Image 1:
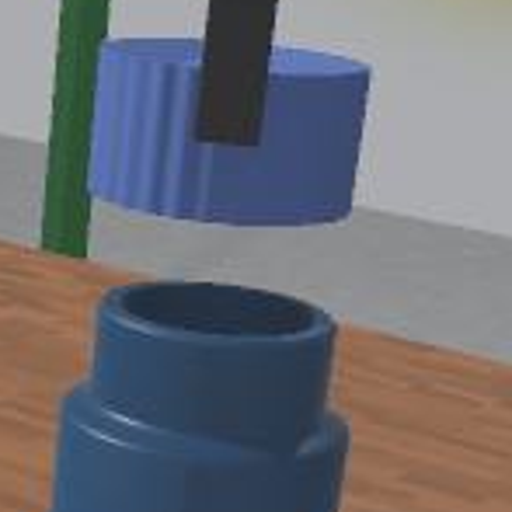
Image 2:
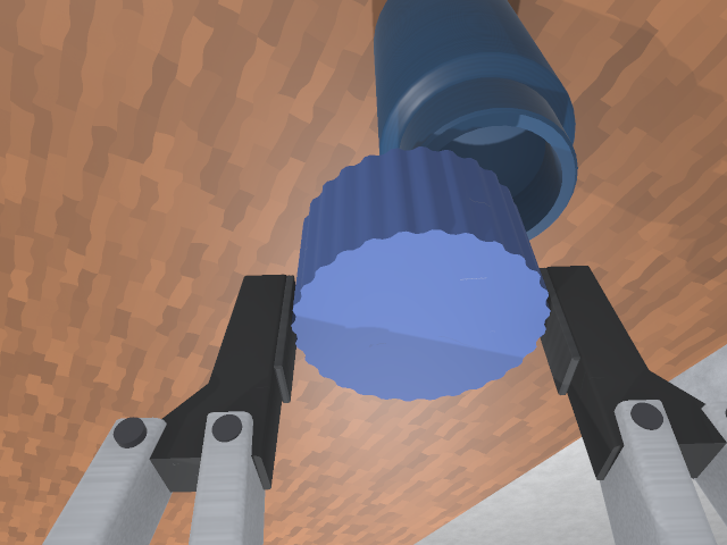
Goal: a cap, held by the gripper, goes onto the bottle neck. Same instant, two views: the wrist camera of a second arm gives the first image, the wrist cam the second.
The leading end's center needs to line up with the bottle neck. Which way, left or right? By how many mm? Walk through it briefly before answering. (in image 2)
Leading end at (410, 242), bottle neck at (489, 191)
Gap along the axis ≈ 16.8 mm
Pushed straight on, it lands at (405, 201)
Its miss has a component of 83.8 px left
Scale that way ≈ 3.91 px/mm
Offset = 83.8 / 3.91 = 21.4 mm
Answer: 21.4 mm right
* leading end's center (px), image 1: (218, 198)
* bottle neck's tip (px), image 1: (217, 309)
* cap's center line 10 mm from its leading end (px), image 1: (224, 146)
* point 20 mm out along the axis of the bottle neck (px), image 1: (230, 203)
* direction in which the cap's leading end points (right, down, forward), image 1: [-0.07, 0.93, 0.37]
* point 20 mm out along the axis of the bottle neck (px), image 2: (504, 240)
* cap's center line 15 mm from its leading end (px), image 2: (415, 287)
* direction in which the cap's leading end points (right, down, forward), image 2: [-0.02, -0.69, 0.72]
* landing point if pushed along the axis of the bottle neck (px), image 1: (207, 282)
